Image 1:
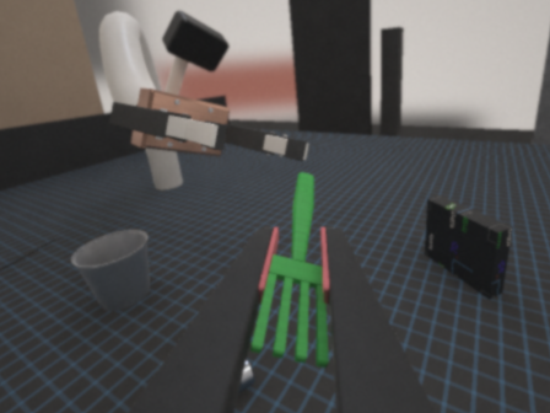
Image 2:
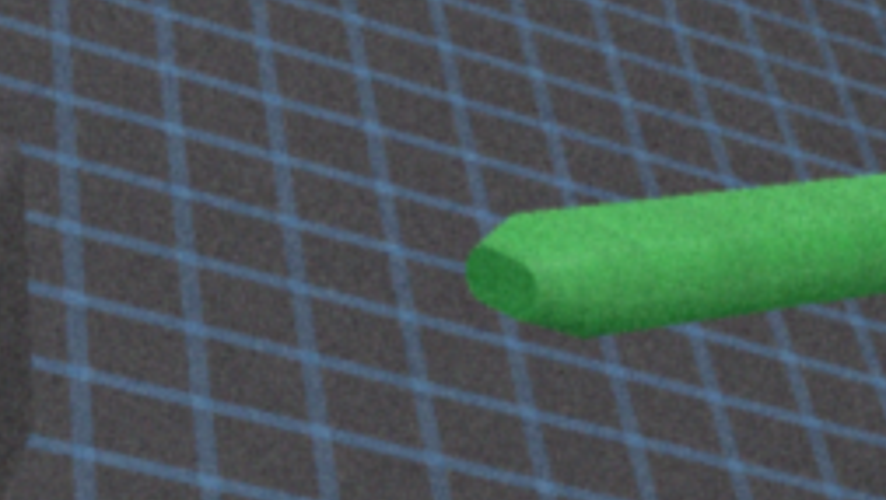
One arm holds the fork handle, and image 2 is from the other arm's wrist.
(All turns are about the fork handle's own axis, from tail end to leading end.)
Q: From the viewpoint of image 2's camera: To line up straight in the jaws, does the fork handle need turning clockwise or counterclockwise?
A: Clockwise
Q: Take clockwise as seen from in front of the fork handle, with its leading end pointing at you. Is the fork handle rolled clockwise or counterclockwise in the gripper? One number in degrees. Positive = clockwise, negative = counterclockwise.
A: -16
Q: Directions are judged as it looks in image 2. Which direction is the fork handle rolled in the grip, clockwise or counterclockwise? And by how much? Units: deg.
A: Counterclockwise, 16°
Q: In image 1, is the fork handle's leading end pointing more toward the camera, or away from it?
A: Away
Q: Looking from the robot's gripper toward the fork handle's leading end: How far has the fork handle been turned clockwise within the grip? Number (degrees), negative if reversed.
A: 16
